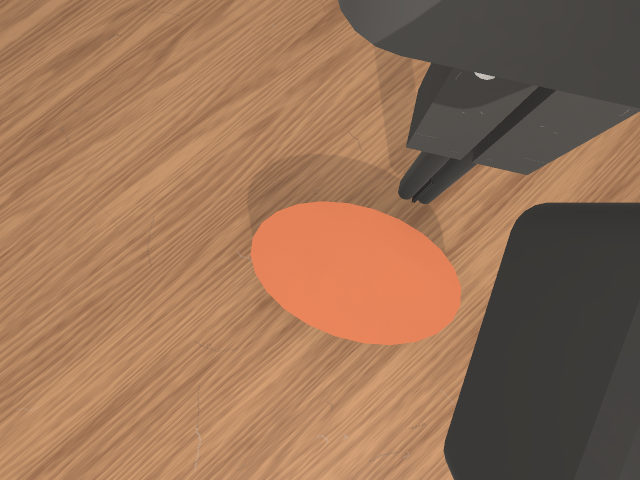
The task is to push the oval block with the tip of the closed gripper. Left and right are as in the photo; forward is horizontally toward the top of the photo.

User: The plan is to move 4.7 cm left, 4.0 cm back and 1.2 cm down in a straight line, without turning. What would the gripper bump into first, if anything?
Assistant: The oval block
